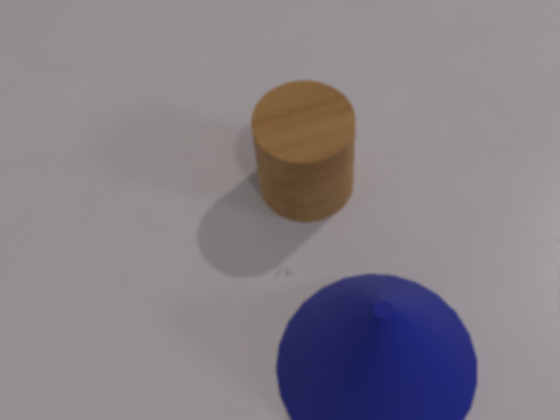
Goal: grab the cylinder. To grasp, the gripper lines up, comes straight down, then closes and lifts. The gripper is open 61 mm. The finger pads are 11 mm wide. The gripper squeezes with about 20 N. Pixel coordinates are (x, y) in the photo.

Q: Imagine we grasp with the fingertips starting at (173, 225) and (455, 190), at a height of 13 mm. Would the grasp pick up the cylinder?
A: No
